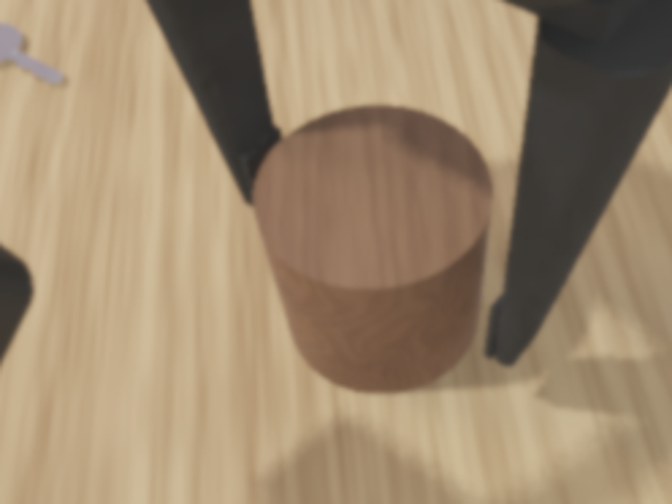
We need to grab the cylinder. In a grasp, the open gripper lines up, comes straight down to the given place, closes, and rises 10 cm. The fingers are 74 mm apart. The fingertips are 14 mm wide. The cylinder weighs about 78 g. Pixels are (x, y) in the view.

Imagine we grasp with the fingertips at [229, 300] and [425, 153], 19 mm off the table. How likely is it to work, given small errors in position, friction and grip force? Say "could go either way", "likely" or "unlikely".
could go either way
